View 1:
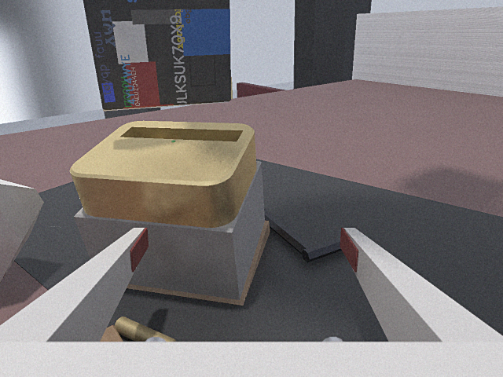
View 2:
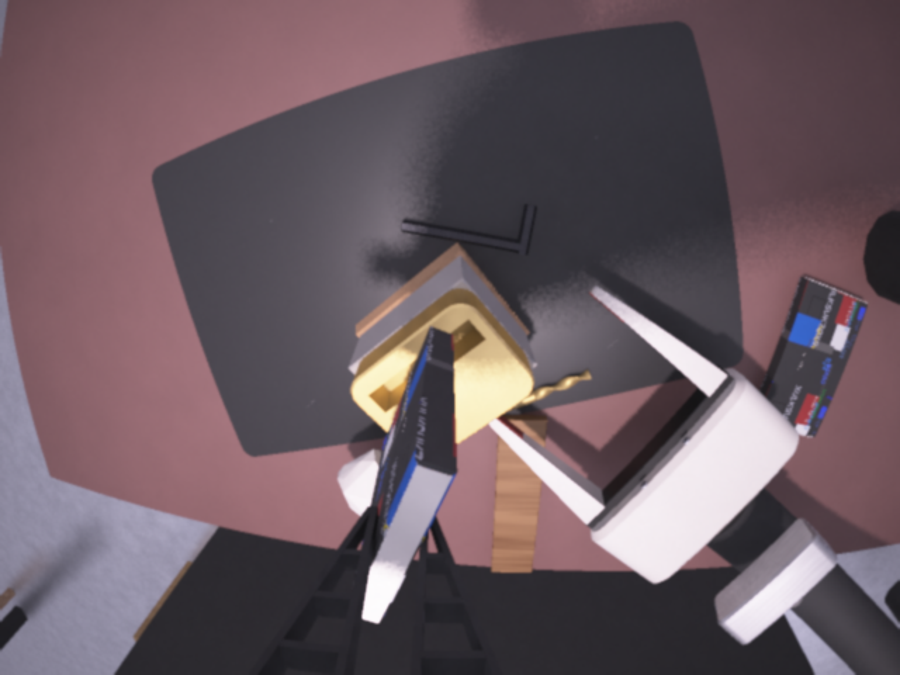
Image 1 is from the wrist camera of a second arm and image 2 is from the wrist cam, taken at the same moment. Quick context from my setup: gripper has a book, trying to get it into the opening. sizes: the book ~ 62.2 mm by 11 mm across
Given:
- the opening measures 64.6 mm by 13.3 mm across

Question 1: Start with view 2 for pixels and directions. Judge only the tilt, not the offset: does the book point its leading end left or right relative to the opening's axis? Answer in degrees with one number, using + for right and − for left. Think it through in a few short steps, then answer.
Leading end at (417, 389)
50 mm back along its center line: (409, 446)
If it were straight, that would be at (410, 457)
The difference has a component of 2.1 px left
At about 2.71 px/mm, that's 2.1 / 2.71 = 0.8 mm
Its back end leans asin(0.8 / 50) = 1° that way, so its leading end points right
Answer: 1
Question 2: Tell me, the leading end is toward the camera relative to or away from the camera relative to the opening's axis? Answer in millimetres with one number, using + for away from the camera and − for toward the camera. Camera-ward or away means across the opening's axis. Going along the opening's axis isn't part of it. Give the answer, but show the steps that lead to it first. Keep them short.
View 2: leading end at (417, 389), opening at (424, 368)
View 1: leading end at (168, 103), opening at (180, 133)
Let g be the gap along the axis, d the offset away from view 2's camera, and s the offset to the right in view 2
s ≈ -2.8 mm
In view 2 it looks 9.8 mm out along the axis: 0.47 g + 0.88 d + 0.01 s = 9.8
In view 1 it looks 15.6 mm out along the axis: 0.92 g - 0.12 d - 0.37 s = 15.6
Solving: g = 16.2 mm, d = 2.5 mm
Answer: 2.5
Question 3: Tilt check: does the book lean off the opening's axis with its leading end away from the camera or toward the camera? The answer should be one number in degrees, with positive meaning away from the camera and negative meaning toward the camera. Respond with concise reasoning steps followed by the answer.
Leading end at (417, 389)
50 mm back along its center line: (409, 446)
If it were straight, that would be at (410, 457)
The difference has a component of 10.4 px toward the camera
At about 2.12 px/mm, that's 10.4 / 2.12 = 4.9 mm
Its back end leans asin(4.9 / 50) = 6° that way, so its leading end points away from the camera
Answer: 6
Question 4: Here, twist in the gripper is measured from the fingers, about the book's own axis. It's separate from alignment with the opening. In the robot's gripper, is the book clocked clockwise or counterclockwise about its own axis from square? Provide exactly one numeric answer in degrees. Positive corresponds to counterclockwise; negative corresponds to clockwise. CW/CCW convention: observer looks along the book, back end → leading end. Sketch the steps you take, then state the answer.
Across its leading end, its midline runs from (407, 386) to (426, 392)
Square in the fingers, that would run from (407, 389) to (426, 389)
So it's rolled about 21° clockwise
Answer: -21
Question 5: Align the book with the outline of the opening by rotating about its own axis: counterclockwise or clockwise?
Clockwise
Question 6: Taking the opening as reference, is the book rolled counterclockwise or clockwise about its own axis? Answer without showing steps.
Counterclockwise
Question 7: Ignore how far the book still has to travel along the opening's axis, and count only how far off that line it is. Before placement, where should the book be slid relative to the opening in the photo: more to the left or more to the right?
It should be slid more to the right.
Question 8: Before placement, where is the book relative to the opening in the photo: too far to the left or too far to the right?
It's too far to the left.
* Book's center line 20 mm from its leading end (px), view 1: (164, 62)
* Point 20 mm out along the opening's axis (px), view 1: (174, 96)
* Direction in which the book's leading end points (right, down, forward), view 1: [0.00, 0.88, 0.47]
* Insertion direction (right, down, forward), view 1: [0.07, 0.85, 0.53]
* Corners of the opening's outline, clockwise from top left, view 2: (367, 395), (468, 319), (486, 339), (385, 413)
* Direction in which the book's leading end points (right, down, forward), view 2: [0.00, -0.32, 0.95]
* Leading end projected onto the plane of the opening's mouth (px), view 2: (418, 372)
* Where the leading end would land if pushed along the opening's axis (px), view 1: (174, 133)
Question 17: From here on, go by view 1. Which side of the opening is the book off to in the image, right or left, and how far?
Left, 3.3 mm
